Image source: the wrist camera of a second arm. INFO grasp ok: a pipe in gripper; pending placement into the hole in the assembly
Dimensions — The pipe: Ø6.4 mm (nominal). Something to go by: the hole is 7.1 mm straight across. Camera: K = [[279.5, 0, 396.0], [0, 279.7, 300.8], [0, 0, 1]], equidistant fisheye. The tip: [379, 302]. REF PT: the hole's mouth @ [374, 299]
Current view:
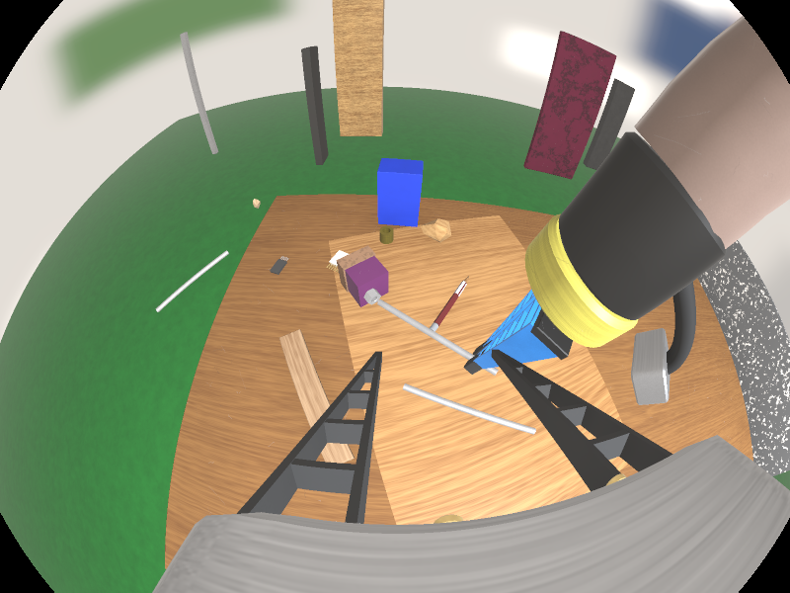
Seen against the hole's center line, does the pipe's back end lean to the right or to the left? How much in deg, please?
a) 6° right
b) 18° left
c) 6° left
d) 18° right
d
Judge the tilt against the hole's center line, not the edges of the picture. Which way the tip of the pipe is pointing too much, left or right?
It points too much to the left.
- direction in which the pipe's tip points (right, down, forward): [-0.79, -0.46, 0.40]
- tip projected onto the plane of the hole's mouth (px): [376, 298]
